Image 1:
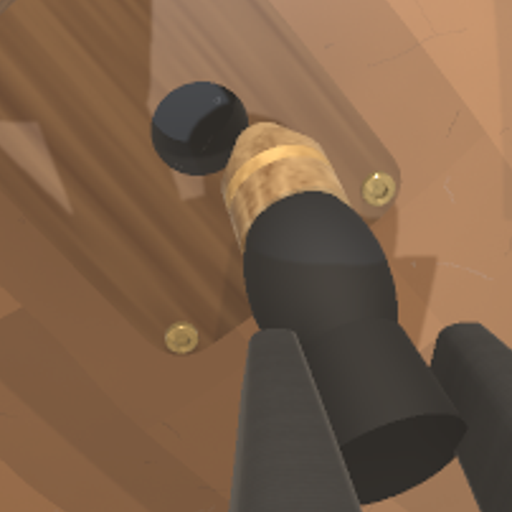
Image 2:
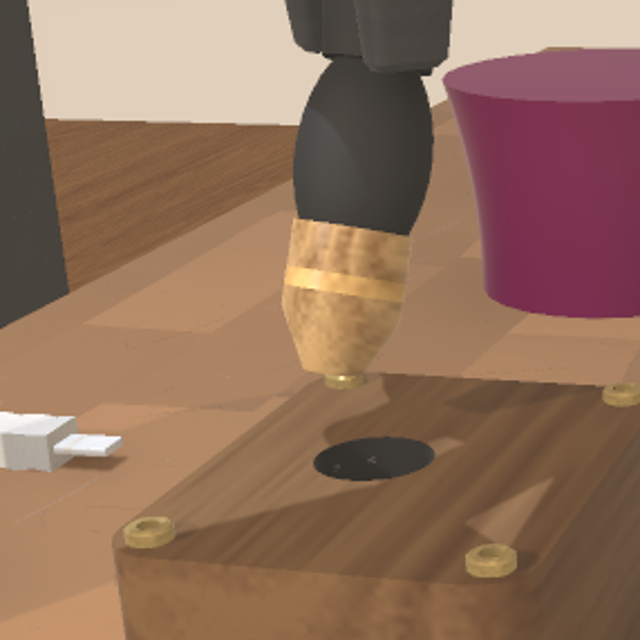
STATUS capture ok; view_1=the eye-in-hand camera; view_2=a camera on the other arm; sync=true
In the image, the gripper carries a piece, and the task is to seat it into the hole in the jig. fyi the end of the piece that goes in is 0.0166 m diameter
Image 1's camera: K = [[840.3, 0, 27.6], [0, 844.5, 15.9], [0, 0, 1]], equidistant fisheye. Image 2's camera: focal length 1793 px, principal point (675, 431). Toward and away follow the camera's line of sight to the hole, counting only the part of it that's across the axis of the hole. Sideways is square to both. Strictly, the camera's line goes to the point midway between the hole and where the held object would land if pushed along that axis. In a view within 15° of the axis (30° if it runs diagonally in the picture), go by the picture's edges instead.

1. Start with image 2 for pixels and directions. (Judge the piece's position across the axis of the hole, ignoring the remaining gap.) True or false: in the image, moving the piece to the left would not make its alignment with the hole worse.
False
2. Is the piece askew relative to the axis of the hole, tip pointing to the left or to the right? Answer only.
Left
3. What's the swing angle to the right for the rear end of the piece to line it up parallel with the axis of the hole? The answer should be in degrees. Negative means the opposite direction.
-13.1
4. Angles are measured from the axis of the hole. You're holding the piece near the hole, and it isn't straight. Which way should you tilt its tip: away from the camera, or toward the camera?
away
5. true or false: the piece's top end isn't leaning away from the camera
false
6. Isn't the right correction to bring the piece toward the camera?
Yes
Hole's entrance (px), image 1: (200, 129)
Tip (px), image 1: (260, 142)
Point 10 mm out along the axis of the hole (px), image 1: (206, 150)
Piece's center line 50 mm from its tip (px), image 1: (365, 404)
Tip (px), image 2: (332, 373)
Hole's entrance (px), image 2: (374, 458)
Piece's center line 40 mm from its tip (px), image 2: (373, 87)
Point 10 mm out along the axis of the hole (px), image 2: (368, 390)
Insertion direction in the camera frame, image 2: [0.02, 0.94, 0.35]
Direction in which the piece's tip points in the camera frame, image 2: [-0.16, 0.99, 0.06]
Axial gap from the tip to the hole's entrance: 10.5 mm
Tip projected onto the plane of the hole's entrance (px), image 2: (338, 443)
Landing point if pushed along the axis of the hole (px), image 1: (250, 121)
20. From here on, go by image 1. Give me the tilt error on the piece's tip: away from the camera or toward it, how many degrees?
Toward the camera, 19.6°
